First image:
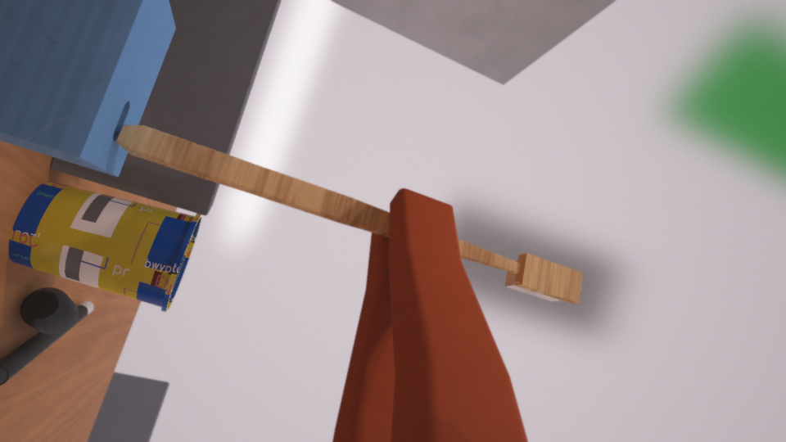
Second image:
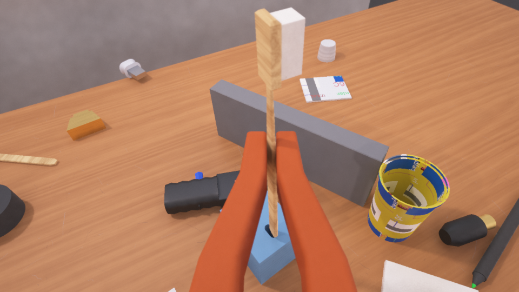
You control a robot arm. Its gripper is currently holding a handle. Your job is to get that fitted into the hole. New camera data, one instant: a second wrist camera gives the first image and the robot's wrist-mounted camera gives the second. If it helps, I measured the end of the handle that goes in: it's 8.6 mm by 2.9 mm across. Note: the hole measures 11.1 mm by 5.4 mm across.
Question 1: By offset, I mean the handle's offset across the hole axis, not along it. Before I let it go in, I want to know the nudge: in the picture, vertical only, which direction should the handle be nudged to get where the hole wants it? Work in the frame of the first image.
Up
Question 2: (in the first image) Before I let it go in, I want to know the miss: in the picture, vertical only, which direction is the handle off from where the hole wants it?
Down
